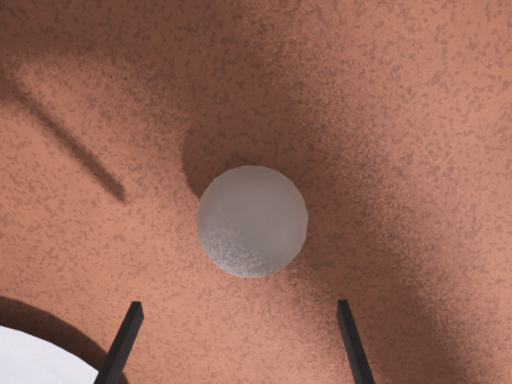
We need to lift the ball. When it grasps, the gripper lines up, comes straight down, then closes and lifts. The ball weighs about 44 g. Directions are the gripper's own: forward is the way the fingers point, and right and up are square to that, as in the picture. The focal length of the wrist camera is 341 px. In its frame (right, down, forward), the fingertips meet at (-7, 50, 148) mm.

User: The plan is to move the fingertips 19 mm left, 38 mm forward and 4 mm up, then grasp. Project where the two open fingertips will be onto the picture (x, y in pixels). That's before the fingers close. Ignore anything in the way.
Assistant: (128, 250) and (287, 249)

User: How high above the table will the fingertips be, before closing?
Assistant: 15 mm

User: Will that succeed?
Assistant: No
